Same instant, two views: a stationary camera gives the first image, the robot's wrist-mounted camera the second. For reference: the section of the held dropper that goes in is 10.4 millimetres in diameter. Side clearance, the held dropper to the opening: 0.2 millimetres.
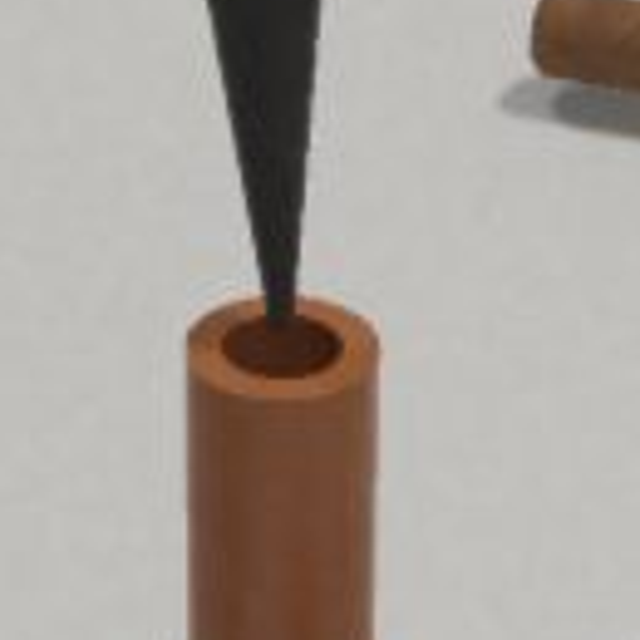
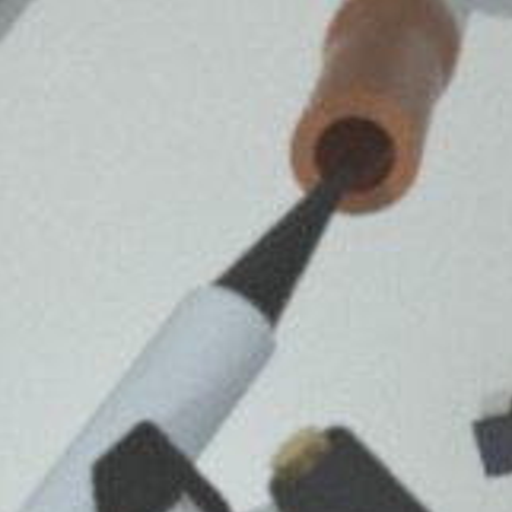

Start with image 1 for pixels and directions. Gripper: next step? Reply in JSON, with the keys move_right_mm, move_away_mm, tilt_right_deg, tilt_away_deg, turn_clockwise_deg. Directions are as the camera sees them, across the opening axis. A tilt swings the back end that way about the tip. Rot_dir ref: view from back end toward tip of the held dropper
{"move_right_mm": 0.0, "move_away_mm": 0.1, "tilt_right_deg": 3, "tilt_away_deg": -32, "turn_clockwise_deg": 0}
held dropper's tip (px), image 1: x=281, y=331
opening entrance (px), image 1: x=282, y=346
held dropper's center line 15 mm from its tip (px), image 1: x=272, y=160
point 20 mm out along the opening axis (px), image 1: x=282, y=146
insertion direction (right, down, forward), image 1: [-0.03, 0.84, 0.54]
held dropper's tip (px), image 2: x=353, y=159
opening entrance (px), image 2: x=354, y=155
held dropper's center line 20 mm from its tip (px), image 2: x=274, y=264
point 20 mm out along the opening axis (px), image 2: x=333, y=216
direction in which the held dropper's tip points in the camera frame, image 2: [0.57, -0.73, 0.37]
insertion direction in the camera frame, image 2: [0.30, -0.53, 0.79]
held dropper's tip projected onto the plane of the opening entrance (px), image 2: x=355, y=154
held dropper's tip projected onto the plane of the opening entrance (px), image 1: x=281, y=346
